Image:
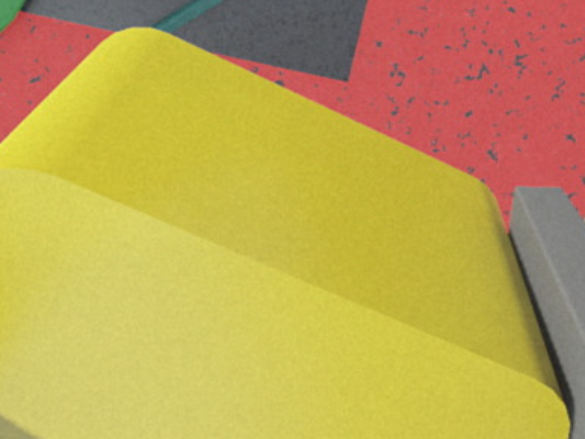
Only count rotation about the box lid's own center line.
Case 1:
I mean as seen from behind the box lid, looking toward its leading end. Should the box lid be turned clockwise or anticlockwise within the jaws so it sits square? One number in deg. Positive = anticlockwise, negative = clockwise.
25
